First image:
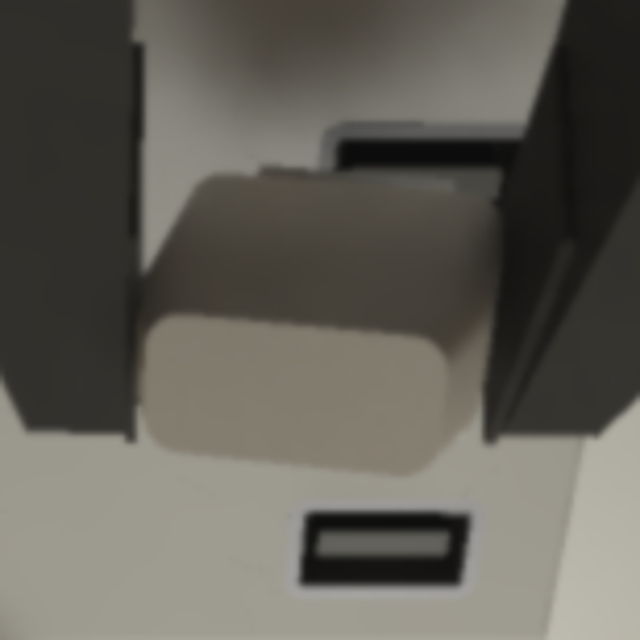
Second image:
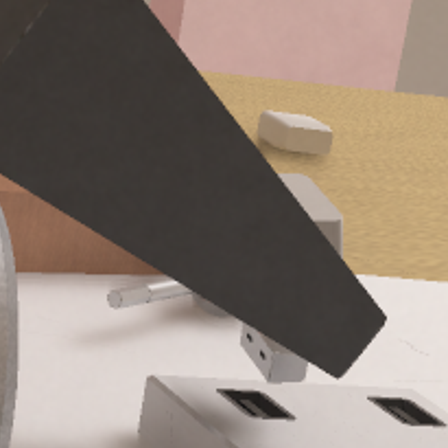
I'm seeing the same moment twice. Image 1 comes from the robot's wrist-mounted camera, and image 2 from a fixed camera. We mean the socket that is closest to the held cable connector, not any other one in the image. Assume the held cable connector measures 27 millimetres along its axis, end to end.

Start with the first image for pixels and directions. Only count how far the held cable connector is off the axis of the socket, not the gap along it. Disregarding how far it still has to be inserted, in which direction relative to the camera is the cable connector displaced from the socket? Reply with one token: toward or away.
toward
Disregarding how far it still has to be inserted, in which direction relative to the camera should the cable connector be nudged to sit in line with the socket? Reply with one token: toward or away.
away
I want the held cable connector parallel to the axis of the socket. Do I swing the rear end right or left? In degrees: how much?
Right, 9.6°
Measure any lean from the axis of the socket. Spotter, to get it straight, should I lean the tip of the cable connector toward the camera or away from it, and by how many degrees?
Toward the camera, 10.0°
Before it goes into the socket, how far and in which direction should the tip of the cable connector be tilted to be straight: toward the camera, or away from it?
10.0° toward the camera
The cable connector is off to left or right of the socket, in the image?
Left
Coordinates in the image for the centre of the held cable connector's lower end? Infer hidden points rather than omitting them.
[353, 222]
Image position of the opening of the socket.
[427, 189]
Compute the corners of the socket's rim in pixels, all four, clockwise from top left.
[336, 137], [531, 138], [515, 239], [327, 238]
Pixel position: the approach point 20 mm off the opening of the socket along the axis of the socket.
[468, 337]
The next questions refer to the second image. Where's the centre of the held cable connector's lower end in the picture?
[271, 363]
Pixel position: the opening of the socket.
[255, 404]
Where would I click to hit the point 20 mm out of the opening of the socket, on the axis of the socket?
[278, 279]
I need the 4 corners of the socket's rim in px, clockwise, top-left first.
[220, 390], [258, 392], [291, 418], [252, 416]
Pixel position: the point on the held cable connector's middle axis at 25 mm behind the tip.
[299, 212]
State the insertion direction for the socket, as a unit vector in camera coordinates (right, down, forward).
[-0.18, 0.92, 0.36]
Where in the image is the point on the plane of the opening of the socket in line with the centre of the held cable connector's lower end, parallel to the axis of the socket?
[262, 415]
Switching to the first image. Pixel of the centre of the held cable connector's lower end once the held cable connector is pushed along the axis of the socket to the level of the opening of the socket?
[341, 165]
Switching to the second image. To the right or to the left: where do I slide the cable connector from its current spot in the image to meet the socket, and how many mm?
To the left, 1.3 mm
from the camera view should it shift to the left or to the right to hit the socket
to the left
